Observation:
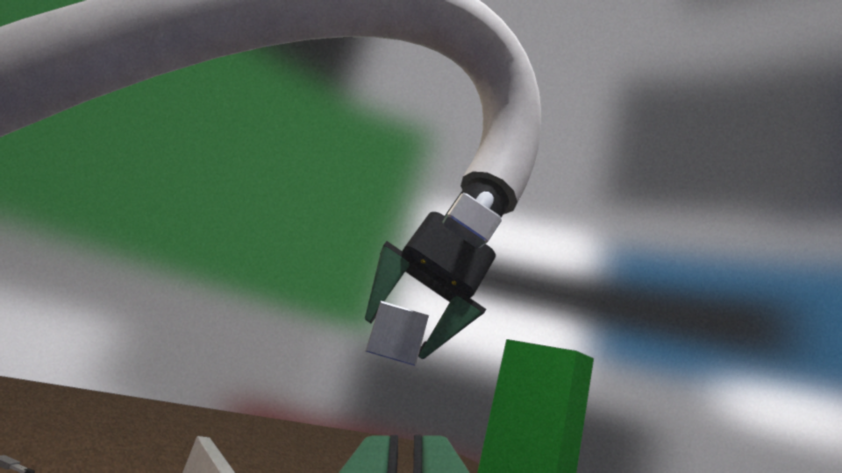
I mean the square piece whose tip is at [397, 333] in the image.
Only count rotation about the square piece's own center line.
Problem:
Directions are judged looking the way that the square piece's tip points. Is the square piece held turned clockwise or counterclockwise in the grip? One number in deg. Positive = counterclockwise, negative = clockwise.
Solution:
-18.1
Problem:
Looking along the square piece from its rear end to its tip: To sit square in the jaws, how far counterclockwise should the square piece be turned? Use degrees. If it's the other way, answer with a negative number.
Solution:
18.1
